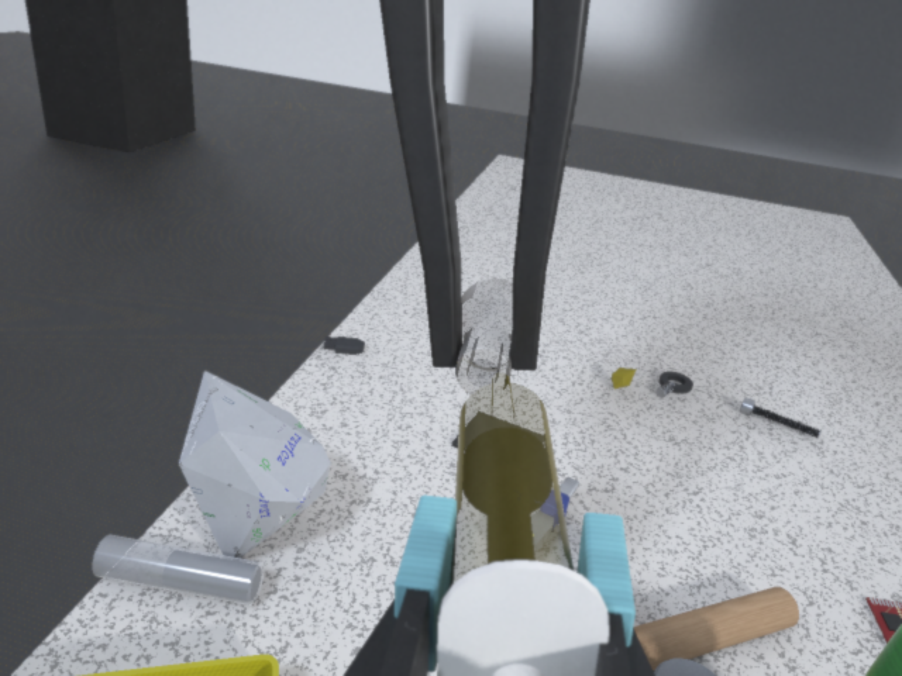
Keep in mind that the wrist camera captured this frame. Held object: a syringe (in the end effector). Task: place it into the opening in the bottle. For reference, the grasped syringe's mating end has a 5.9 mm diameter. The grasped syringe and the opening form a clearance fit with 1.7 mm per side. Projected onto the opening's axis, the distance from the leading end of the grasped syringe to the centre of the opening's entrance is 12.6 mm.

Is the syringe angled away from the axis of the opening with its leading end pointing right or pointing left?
Left
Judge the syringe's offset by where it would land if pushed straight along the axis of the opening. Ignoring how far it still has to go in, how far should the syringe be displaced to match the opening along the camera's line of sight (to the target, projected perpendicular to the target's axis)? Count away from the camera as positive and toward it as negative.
+5.2 mm
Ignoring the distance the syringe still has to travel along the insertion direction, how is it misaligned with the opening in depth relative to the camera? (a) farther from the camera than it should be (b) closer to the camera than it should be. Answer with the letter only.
b
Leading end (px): (501, 380)
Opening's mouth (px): (482, 373)
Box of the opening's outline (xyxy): [466, 358, 498, 387]
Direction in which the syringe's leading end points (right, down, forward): [0.04, -0.39, 0.92]
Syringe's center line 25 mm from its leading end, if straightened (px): (493, 426)
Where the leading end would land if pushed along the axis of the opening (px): (504, 360)
